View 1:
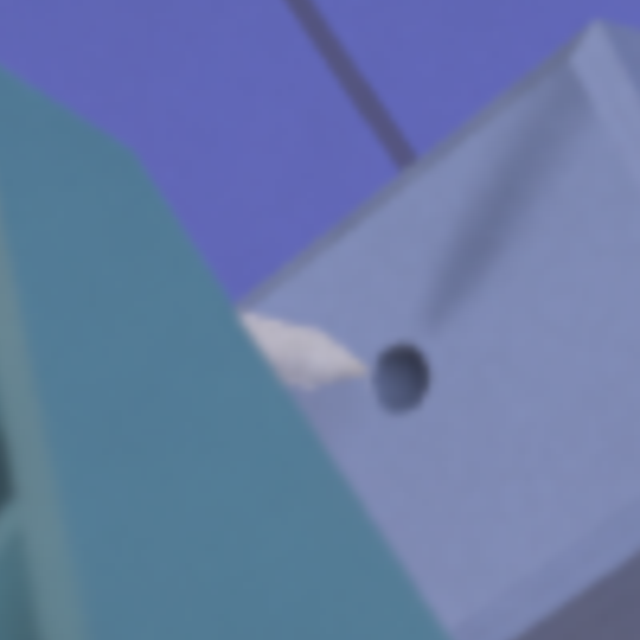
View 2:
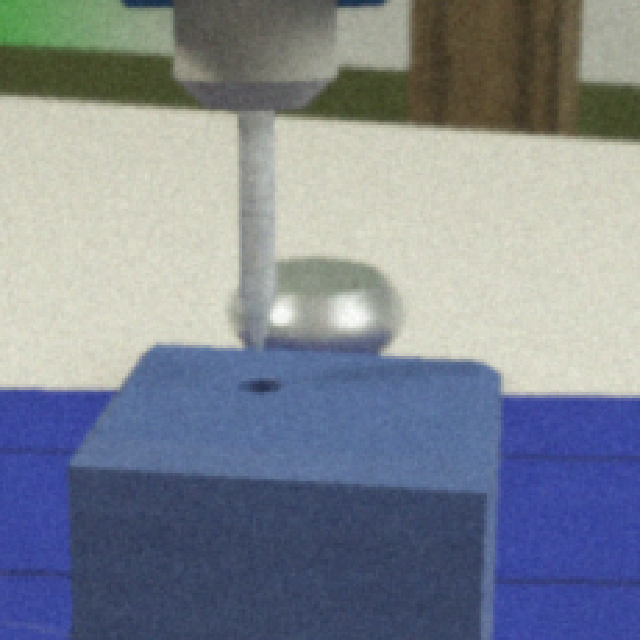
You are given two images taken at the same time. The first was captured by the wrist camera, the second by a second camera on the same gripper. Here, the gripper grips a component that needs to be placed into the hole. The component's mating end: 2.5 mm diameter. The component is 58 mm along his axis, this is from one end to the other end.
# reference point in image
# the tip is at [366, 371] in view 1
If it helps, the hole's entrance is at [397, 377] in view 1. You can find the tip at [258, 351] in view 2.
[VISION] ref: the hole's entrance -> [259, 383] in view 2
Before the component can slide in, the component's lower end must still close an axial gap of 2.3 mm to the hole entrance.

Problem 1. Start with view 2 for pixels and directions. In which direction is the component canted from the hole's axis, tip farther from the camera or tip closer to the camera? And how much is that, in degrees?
6 degrees closer
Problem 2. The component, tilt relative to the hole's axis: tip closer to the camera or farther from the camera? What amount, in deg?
6 degrees closer
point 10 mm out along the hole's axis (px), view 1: [264, 360]
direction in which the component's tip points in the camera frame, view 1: [0.71, 0.18, 0.68]
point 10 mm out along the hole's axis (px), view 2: [258, 242]
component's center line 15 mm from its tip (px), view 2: [256, 129]
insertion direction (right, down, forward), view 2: [0.00, 0.94, 0.33]
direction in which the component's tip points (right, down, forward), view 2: [0.01, 0.97, 0.22]
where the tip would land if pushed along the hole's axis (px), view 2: [258, 383]
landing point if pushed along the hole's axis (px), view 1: [395, 375]
